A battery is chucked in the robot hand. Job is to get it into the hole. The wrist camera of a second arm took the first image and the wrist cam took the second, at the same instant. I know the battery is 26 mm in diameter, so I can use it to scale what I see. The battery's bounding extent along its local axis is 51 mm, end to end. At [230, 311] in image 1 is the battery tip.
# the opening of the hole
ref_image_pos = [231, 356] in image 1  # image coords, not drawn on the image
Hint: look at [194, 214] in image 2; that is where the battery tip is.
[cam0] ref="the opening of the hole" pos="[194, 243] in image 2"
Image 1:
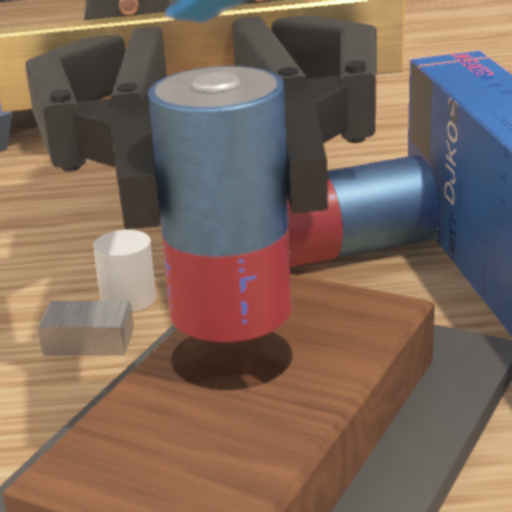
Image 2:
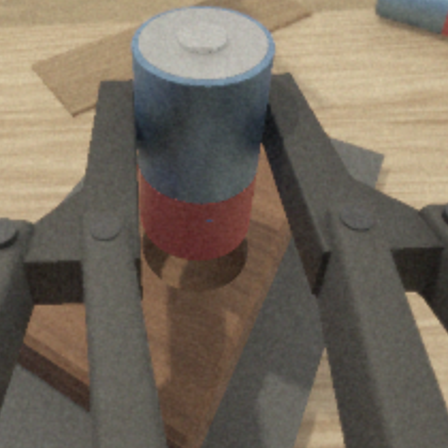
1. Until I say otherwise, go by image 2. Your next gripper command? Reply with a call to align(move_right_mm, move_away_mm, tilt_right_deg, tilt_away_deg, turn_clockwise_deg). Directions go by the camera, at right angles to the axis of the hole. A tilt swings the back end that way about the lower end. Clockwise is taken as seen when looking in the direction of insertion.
align(0.4, -0.1, 0, 0, 0)
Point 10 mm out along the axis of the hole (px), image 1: [228, 316]
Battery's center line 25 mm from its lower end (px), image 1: [223, 205]
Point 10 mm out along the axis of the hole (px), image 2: [195, 218]
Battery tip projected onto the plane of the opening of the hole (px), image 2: [193, 242]
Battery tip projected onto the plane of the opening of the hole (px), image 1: [233, 356]
